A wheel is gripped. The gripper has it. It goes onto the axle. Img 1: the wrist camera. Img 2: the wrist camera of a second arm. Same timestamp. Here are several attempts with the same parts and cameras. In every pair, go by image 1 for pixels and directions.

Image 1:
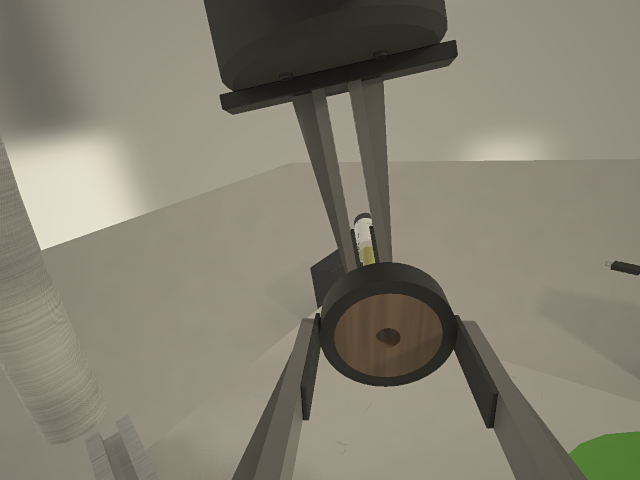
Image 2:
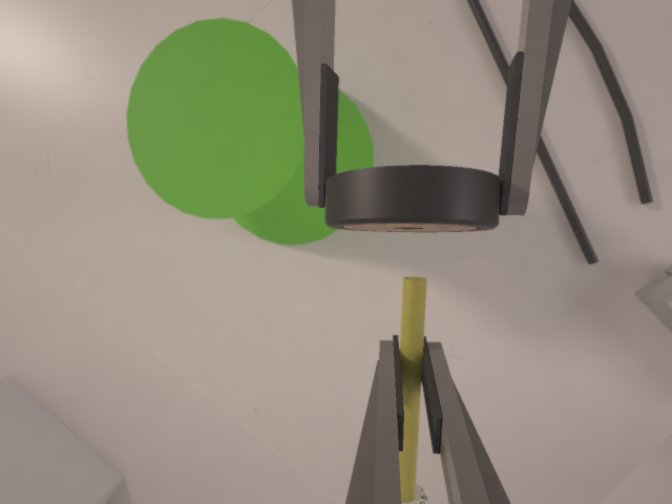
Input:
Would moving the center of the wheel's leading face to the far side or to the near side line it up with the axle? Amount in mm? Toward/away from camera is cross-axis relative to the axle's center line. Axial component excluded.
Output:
far side, 9.4 mm

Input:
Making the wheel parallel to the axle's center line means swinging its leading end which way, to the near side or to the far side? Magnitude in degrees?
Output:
far side, 6°

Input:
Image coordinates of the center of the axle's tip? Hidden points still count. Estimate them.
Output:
(375, 317)

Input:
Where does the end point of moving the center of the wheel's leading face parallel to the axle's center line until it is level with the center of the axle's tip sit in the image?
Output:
(380, 293)

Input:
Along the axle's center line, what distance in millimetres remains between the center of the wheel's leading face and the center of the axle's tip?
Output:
13.5 mm

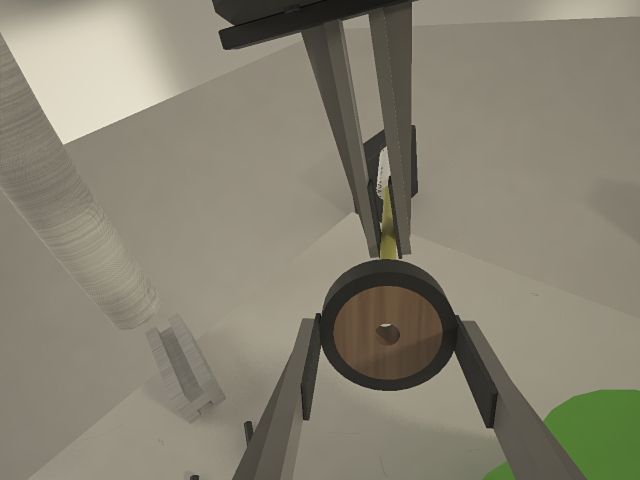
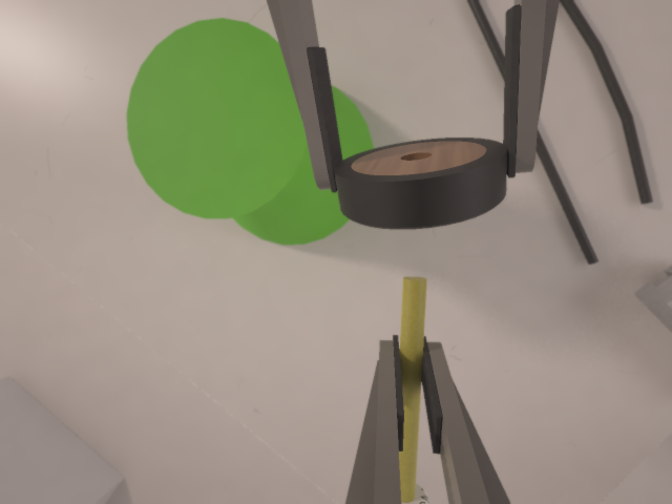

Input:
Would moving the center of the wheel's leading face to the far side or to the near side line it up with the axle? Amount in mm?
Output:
far side, 3.5 mm

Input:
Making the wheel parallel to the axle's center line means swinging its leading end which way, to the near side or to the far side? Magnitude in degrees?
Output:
near side, 21°

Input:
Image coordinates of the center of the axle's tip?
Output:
(387, 278)

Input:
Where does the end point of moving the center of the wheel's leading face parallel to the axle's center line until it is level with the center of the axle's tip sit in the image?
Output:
(386, 271)

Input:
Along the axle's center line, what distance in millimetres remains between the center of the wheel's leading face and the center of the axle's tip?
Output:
20.5 mm

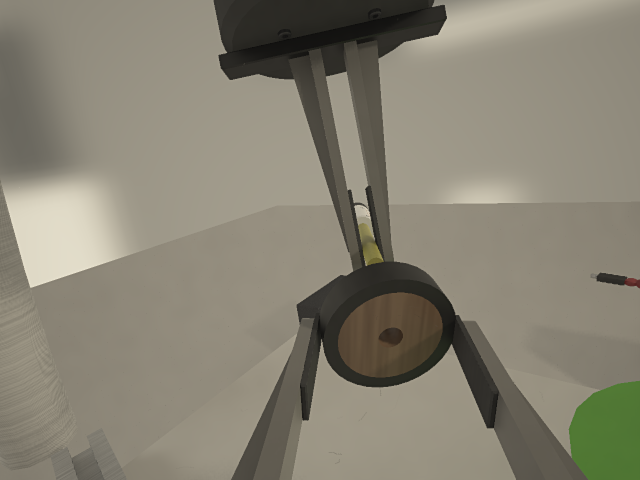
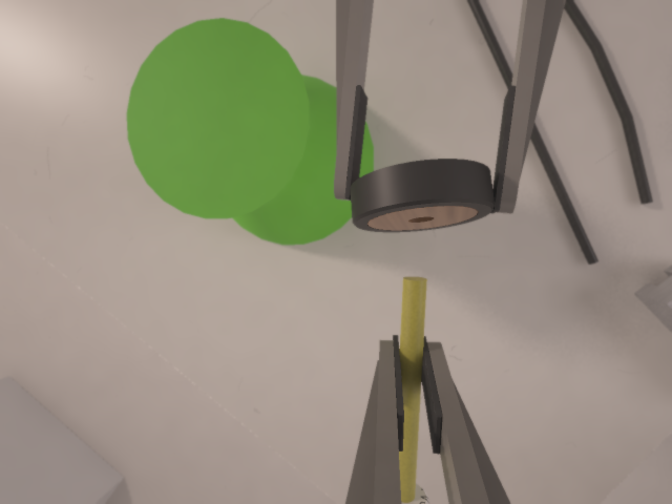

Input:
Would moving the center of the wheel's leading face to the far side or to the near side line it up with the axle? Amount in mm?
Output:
near side, 10.7 mm

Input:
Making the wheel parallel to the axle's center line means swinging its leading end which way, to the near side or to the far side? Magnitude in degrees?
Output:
far side, 14°

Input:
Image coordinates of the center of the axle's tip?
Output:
(376, 266)

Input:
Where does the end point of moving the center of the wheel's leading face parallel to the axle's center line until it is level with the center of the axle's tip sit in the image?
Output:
(375, 296)

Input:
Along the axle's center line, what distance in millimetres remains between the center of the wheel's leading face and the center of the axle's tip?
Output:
15.0 mm

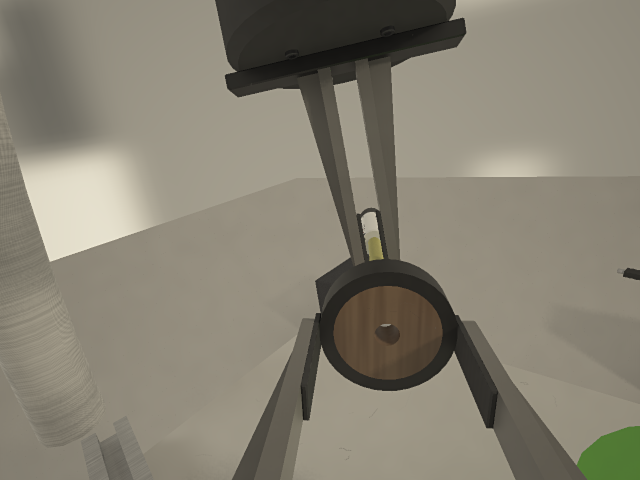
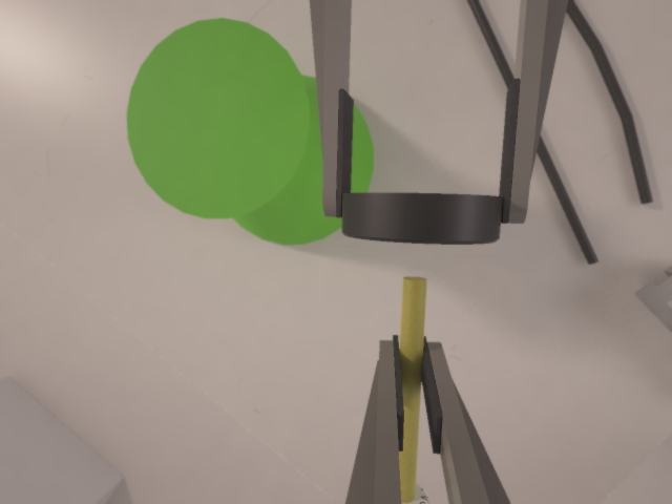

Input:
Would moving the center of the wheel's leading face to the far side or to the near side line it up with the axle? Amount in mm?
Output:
0.0 mm

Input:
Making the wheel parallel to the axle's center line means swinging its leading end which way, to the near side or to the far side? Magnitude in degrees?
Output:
0°

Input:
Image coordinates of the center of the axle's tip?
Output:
(382, 300)

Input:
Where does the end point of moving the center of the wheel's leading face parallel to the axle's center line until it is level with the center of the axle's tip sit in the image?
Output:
(382, 300)

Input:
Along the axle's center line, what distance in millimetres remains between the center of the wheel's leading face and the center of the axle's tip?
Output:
10.8 mm
